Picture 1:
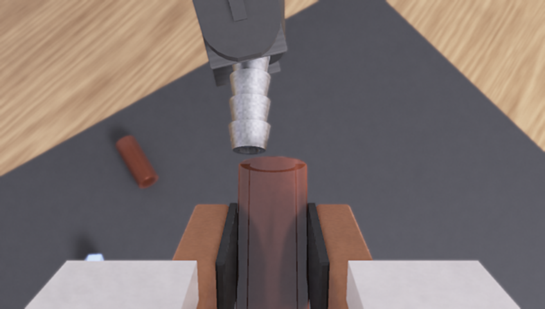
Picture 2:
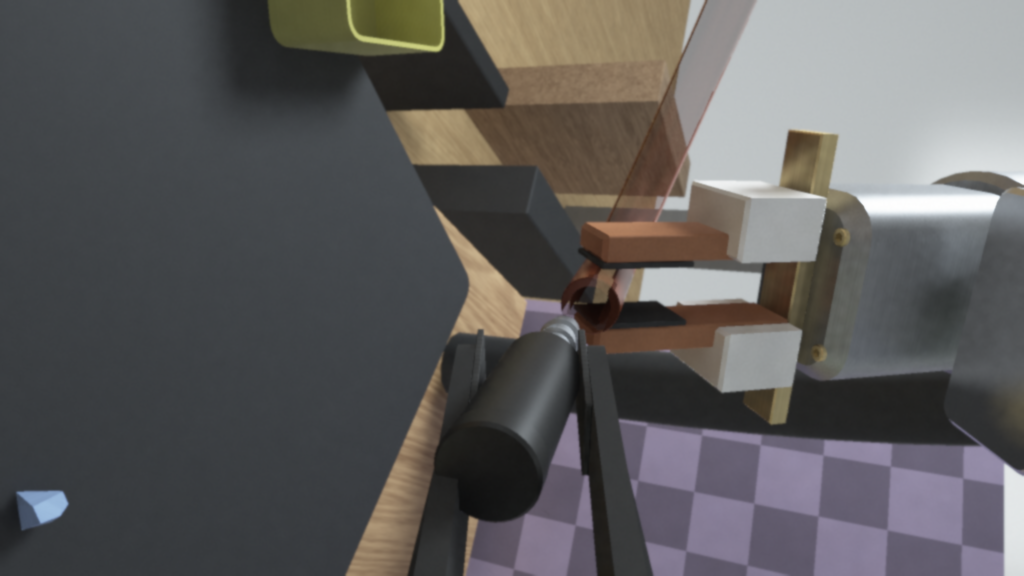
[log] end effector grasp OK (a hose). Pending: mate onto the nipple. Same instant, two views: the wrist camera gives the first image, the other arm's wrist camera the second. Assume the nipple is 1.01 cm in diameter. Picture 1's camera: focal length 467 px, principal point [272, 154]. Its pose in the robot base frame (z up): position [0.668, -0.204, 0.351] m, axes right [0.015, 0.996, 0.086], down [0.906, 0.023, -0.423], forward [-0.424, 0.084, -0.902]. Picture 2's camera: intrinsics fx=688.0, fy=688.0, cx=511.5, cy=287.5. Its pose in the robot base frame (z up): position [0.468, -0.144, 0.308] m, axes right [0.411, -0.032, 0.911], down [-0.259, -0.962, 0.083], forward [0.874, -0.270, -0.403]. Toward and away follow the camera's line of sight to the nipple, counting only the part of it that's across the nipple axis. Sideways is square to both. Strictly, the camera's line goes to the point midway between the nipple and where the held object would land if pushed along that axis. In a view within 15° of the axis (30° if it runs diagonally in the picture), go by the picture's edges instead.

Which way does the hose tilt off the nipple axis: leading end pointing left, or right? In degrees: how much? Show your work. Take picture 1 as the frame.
Leading end at [272, 164]
20 mm back along its center line: [272, 256]
If it were straight, that would be at [272, 257]
The difference has a component of 0.3 px left
At about 4.74 px/mm, that's 0.3 / 4.74 = 0.1 mm
Its back end leans asin(0.1 / 20) = 0° that way
Answer: 0 degrees
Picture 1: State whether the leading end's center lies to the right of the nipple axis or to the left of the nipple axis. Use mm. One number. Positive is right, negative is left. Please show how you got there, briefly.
Leading end at [272, 164], nipple at [249, 150]
Gap along the axis ≈ 4.8 mm
Pushed straight on, it lands at [272, 144]
Its miss has a component of 23.5 px right
Scale that way ≈ 4.34 px/mm
Offset = 23.5 / 4.34 = 5.4 mm
Answer: 5.4
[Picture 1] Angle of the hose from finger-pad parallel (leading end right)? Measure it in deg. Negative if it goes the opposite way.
0
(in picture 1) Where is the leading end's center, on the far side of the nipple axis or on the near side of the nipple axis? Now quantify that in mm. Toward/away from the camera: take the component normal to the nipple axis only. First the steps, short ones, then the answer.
Picture 1: leading end at [272, 164], nipple at [249, 150]
Picture 2: leading end at [590, 306], nipple at [564, 330]
Let g be the gap along the axis, d the offset away from picture 1's camera, and s the offset to the right in picture 1
s ≈ 5.4 mm
In picture 1 it looks 3.1 mm out along the axis: 0.96 g + 0.27 d - 0.01 s = 3.1
In picture 2 it looks 2.8 mm across the axis (right is positive): -0.92 d - 0.4 s = 2.8
Solving: g = 4.8 mm, d = -5.4 mm
Answer: Near side, 5.4 mm
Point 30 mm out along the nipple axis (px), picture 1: [247, 282]
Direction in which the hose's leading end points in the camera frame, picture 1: [0.00, -0.96, 0.27]
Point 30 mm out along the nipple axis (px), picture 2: [582, 296]
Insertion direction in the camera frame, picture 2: [-0.25, 0.27, -0.93]
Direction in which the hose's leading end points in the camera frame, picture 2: [-0.25, 0.27, -0.93]
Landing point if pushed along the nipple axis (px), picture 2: [587, 312]
